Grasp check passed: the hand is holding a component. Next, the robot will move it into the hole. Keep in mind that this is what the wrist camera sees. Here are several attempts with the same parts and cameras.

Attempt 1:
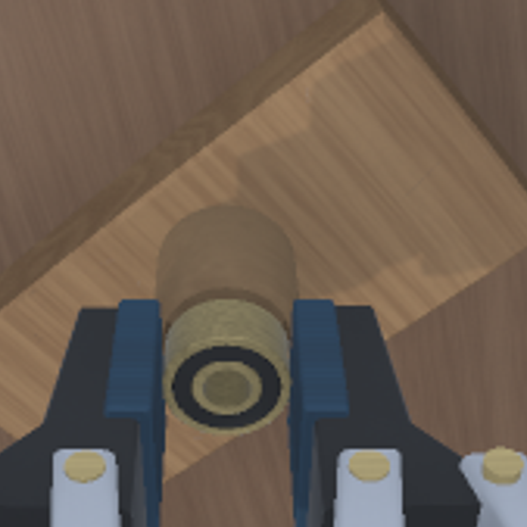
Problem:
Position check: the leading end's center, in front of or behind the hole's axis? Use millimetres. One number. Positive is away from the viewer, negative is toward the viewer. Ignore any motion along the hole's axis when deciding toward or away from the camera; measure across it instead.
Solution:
0.0
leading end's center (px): (226, 349)
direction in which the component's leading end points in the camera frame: [0.00, -0.59, 0.81]

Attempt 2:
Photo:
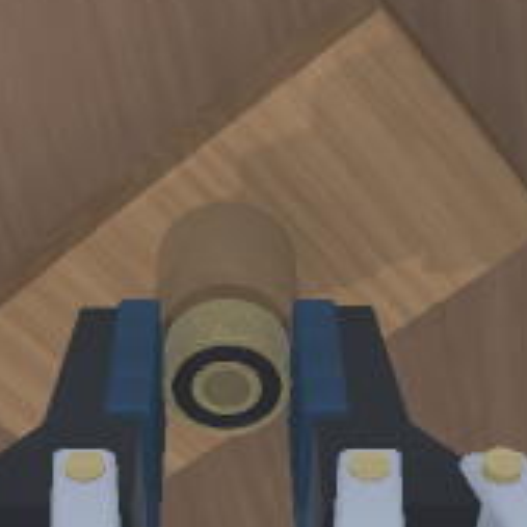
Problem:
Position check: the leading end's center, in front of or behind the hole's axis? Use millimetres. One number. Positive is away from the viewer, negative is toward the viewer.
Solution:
0.3
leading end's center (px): (226, 349)
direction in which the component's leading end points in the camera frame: [0.00, -0.59, 0.81]

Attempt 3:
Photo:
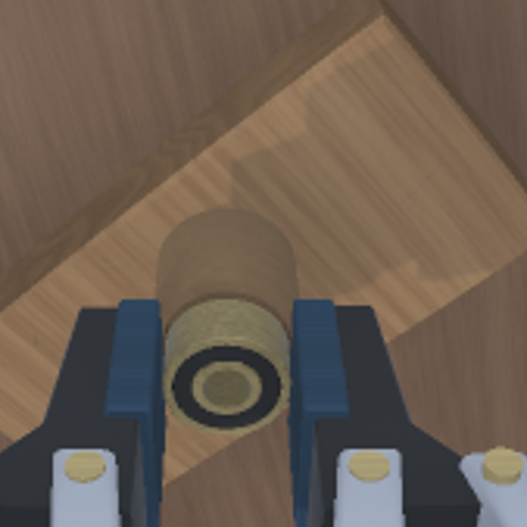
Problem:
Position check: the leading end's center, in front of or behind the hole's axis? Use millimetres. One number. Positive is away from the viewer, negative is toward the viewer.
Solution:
0.0
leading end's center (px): (226, 349)
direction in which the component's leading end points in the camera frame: [0.00, -0.59, 0.81]
